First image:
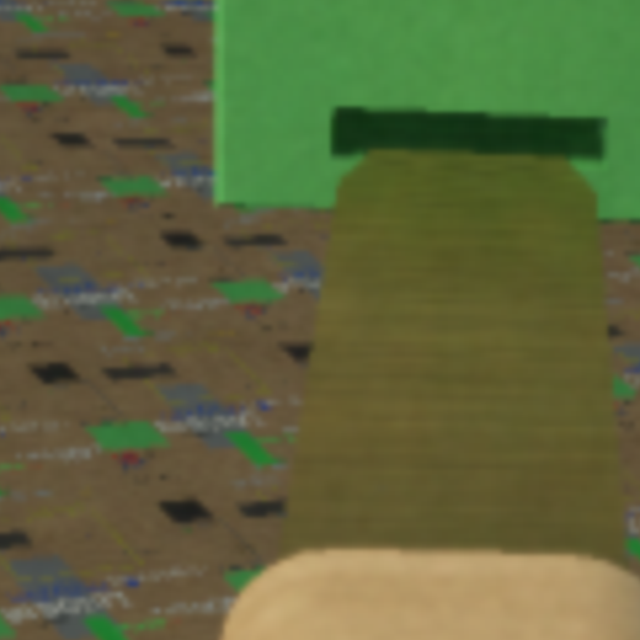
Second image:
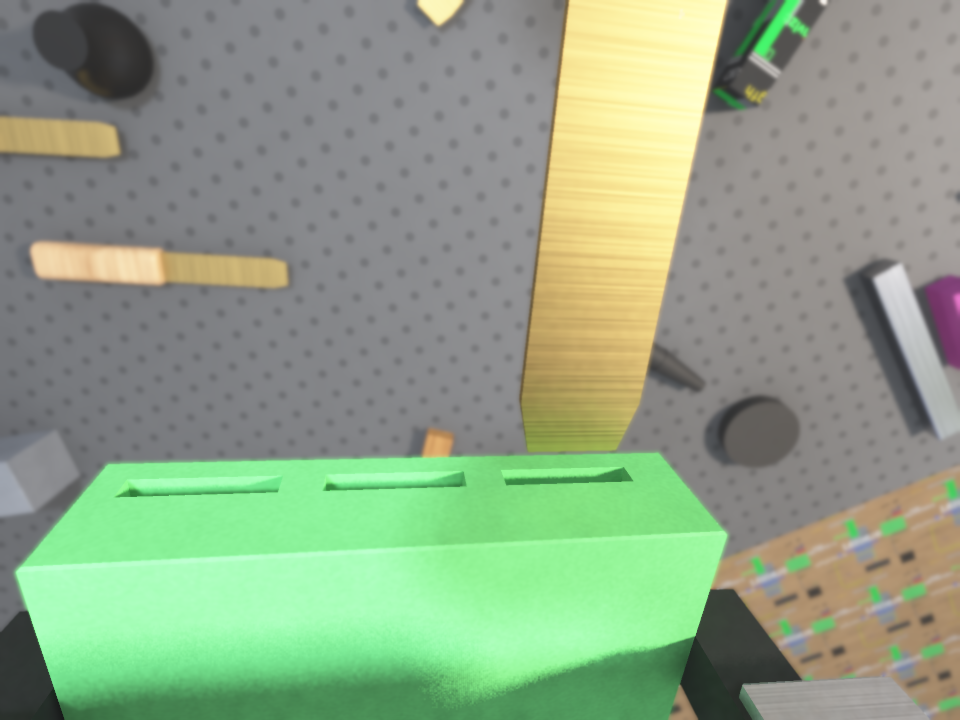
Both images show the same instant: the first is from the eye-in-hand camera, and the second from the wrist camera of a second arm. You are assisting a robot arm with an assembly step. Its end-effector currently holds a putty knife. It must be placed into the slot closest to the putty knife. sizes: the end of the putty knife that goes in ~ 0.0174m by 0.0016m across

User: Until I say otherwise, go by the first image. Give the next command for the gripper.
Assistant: It's lined up and straight, so push it straight in.

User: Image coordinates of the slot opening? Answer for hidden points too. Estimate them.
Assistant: (469, 137)

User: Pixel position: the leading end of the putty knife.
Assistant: (468, 158)

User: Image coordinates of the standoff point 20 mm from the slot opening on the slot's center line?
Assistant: (466, 237)

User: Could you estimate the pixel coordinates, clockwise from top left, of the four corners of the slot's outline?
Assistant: (332, 106), (607, 118), (604, 168), (331, 157)

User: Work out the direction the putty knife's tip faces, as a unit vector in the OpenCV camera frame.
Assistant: [-0.09, -0.36, 0.93]

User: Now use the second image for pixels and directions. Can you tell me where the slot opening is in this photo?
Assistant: (567, 475)

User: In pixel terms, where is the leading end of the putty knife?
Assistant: (571, 450)

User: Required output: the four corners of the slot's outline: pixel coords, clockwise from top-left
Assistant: (501, 470), (623, 466), (633, 481), (506, 485)

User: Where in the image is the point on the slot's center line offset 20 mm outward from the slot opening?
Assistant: (588, 352)

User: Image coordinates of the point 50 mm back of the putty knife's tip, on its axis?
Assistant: (635, 64)

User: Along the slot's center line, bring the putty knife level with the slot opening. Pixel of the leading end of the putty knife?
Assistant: (567, 475)

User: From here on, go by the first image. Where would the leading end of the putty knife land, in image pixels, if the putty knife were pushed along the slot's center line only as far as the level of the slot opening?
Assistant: (469, 137)
